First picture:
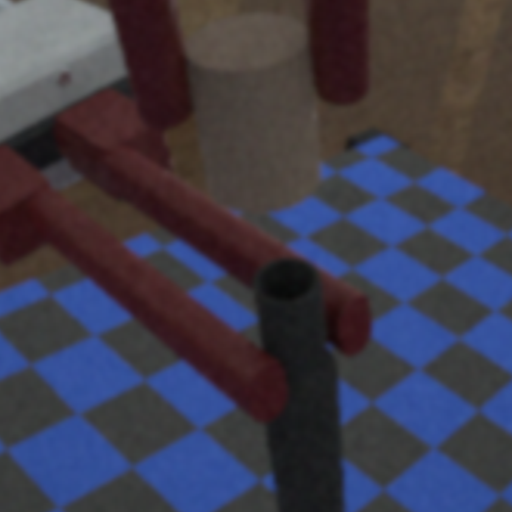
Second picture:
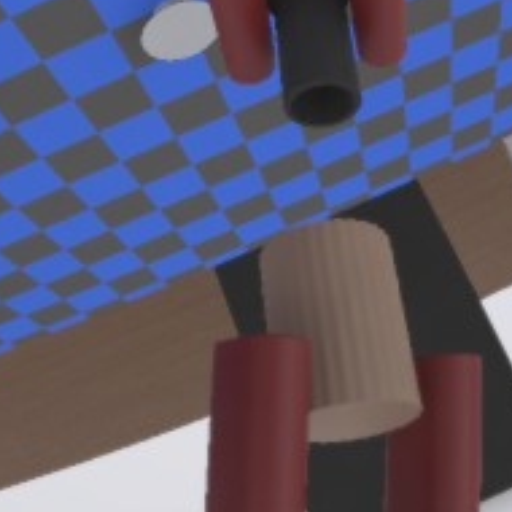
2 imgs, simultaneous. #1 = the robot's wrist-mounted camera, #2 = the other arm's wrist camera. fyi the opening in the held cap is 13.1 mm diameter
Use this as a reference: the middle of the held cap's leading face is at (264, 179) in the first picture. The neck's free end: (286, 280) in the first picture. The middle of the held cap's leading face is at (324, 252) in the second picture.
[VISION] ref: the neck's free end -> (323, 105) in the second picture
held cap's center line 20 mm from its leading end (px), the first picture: (250, 68)
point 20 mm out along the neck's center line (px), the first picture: (276, 194)
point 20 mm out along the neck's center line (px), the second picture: (337, 218)
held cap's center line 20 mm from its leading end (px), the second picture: (345, 387)
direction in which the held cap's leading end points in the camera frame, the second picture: [-0.10, -0.80, 0.60]
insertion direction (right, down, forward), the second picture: [-0.07, -0.82, 0.57]
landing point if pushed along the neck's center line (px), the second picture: (308, 109)
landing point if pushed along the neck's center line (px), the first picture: (278, 288)
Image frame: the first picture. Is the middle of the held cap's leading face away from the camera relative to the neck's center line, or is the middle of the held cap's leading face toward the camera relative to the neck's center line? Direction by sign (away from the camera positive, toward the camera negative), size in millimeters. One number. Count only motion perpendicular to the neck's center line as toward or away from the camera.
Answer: -1.8
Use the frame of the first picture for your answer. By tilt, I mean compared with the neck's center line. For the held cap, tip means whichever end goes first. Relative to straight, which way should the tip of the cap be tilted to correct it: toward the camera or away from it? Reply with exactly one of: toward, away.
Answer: away
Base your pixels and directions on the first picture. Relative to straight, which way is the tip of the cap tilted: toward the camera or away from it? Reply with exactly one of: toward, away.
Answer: toward
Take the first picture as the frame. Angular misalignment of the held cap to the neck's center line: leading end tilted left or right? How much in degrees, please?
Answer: 0°
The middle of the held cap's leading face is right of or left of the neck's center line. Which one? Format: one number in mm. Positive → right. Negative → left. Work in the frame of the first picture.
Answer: -1.6
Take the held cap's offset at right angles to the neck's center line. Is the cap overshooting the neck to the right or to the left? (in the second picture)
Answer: left
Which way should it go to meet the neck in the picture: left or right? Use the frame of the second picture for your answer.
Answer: Right
